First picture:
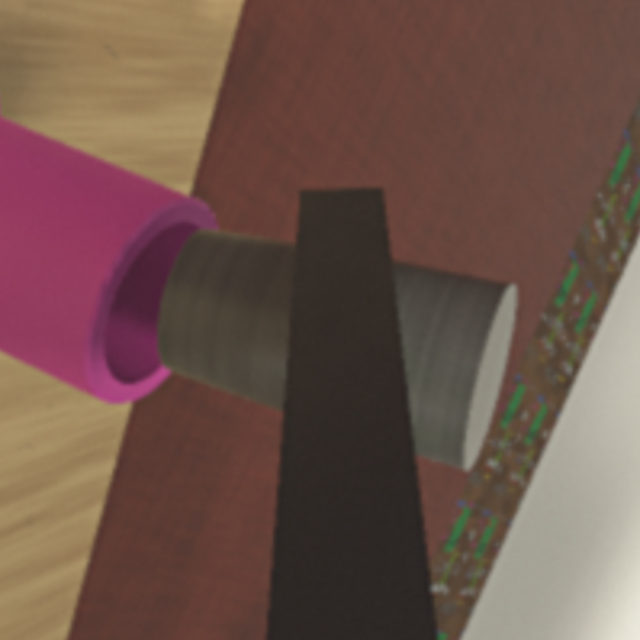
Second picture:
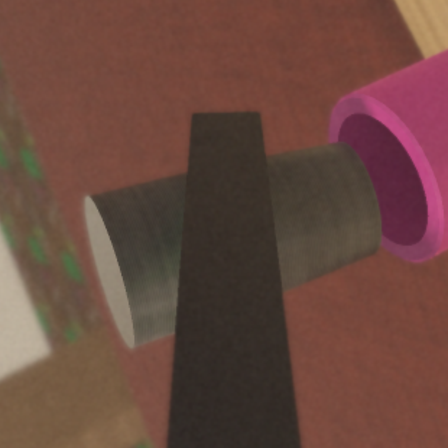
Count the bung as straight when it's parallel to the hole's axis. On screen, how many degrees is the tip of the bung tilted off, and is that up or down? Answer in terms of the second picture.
10°, down

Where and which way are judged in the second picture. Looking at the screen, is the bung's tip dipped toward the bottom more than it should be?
Yes

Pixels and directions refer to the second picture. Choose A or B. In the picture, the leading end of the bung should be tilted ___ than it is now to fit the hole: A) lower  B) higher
B

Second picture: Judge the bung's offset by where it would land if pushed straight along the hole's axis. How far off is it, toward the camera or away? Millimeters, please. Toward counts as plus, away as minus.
-1.8 mm

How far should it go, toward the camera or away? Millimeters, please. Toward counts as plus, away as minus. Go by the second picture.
+1.8 mm

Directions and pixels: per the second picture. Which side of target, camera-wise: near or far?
Far.

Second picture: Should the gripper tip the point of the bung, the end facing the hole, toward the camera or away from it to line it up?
Away from it

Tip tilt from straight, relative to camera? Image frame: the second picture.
7° toward the camera.
